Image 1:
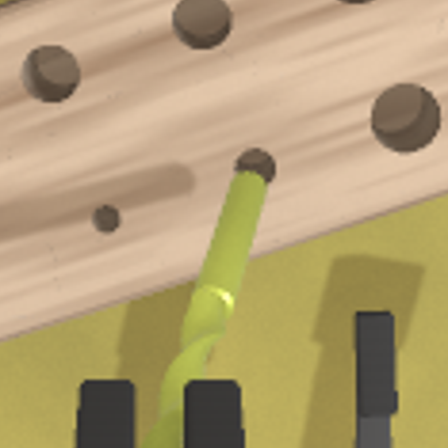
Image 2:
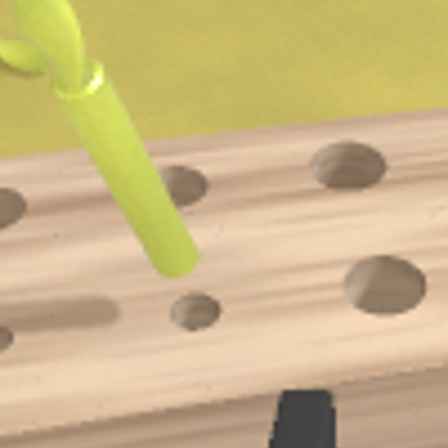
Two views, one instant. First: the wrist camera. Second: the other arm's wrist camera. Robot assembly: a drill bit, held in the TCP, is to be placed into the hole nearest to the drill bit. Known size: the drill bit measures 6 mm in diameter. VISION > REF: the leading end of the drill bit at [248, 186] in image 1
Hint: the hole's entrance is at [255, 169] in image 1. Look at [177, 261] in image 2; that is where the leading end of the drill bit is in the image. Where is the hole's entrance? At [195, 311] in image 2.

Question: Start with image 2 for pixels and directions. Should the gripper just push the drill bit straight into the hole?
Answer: Not yet. Tilt the drill bit's back end 13° right and 11° to the far side, pivoting on its leading end. Move the drill bit 1.5 mm right. Then push it straight in.
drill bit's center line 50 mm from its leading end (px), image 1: [194, 359]
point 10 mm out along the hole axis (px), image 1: [257, 182]
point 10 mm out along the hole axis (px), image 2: [189, 258]
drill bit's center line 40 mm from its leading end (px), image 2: [65, 56]
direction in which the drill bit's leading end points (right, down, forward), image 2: [0.13, 0.54, 0.83]
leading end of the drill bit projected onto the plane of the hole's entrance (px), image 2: [184, 314]
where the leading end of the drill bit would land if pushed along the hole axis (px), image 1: [247, 173]
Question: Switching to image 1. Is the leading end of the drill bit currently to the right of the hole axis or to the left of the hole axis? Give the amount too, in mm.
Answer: left, 1.3 mm
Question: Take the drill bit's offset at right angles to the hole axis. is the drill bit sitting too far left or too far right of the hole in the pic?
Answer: too far left
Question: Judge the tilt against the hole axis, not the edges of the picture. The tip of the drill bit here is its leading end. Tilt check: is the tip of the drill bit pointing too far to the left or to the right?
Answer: right
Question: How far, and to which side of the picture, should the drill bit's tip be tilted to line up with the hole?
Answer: 9° to the left
